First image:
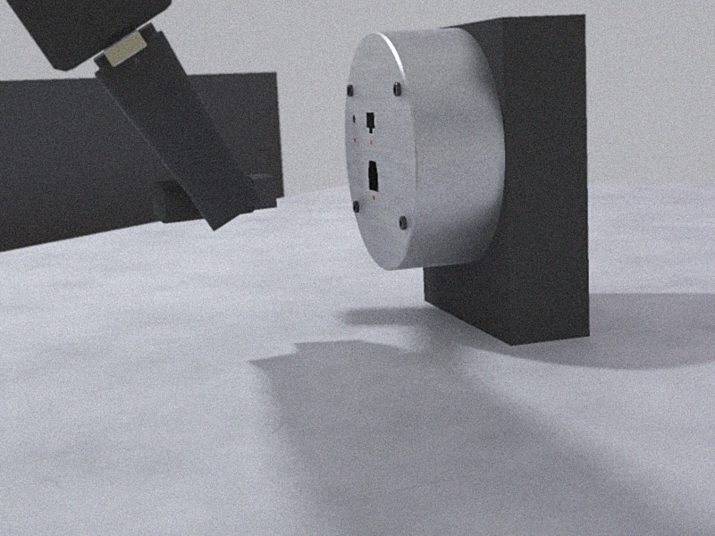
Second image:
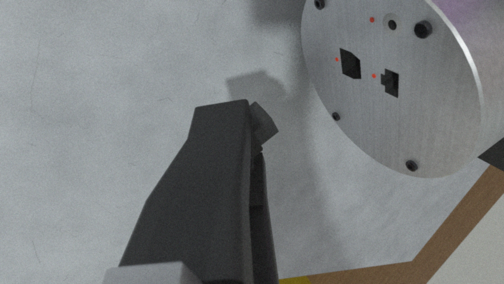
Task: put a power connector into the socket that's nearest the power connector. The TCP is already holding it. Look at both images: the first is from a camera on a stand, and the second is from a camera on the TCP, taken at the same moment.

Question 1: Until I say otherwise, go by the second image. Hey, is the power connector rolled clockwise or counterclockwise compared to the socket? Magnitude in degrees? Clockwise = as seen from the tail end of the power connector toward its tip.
6° clockwise
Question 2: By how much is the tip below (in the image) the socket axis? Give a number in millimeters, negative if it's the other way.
+1
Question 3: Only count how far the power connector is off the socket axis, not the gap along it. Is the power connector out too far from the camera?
Yes
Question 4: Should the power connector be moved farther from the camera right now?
No
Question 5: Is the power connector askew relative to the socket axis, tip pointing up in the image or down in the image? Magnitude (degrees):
7° up
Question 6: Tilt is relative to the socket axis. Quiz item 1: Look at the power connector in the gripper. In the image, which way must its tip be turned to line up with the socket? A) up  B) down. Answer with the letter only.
B
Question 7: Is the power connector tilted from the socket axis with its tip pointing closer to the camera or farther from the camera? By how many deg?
7° closer
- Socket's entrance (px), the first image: (373, 175)
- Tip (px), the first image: (270, 189)
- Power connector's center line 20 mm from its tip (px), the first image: (225, 195)
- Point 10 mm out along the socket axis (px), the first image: (350, 177)
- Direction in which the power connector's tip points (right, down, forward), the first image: [0.90, -0.14, 0.42]
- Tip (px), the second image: (268, 117)
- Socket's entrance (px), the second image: (350, 65)
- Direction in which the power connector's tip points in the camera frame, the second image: [0.78, -0.62, 0.05]
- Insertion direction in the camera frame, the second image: [0.84, -0.52, 0.18]
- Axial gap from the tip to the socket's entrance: 46 mm
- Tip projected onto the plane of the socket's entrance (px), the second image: (347, 68)
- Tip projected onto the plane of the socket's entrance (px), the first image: (375, 181)
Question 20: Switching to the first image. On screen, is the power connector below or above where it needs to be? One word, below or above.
below
